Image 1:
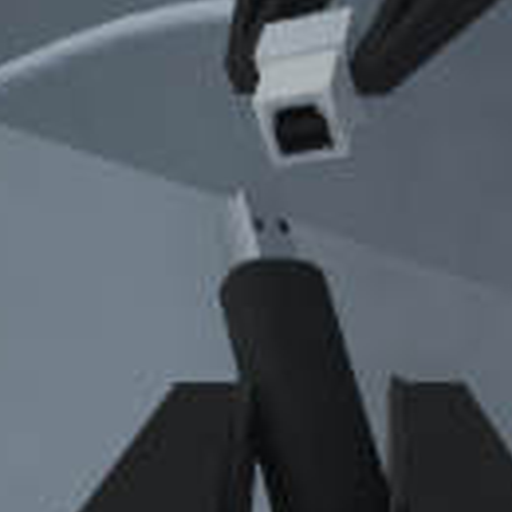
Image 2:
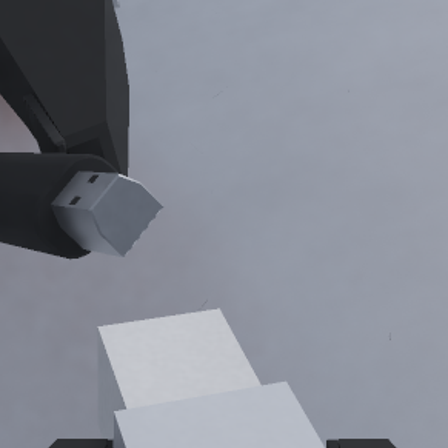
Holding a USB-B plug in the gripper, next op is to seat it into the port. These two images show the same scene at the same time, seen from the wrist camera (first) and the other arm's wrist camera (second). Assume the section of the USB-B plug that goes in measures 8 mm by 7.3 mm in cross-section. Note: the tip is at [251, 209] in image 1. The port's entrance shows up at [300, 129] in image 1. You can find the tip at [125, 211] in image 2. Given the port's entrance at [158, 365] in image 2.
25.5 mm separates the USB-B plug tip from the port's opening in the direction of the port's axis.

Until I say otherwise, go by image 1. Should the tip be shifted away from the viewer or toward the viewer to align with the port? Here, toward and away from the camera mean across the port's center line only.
Away
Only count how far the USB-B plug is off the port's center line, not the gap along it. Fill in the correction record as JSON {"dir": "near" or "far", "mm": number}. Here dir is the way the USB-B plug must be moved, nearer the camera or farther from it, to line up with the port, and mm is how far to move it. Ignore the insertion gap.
{"dir": "far", "mm": 0.9}
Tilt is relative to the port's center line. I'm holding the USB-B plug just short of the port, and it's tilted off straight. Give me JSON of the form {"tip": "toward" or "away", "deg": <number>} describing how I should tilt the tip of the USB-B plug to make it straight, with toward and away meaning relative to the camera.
{"tip": "away", "deg": 13}
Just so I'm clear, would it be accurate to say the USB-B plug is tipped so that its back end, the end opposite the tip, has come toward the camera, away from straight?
No
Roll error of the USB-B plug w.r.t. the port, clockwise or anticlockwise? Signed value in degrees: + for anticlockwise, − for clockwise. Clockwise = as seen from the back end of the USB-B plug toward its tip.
-39
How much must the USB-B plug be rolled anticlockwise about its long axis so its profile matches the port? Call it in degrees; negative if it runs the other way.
39
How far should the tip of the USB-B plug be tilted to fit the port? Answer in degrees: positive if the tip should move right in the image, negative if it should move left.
+24°
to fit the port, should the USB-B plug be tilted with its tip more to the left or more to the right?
right
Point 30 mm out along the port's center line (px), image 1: [270, 241]
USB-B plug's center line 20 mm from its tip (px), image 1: [284, 333]
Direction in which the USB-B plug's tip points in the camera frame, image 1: [-0.25, -0.83, 0.50]
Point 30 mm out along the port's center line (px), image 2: [95, 215]
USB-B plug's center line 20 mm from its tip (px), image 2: [58, 203]
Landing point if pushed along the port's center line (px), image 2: [185, 339]
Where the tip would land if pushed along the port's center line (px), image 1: [279, 117]
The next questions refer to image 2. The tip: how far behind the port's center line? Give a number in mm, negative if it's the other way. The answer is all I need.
-1.5
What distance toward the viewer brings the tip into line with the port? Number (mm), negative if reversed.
-1.5
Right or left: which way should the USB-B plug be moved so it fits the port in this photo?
left
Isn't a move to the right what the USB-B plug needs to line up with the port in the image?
No
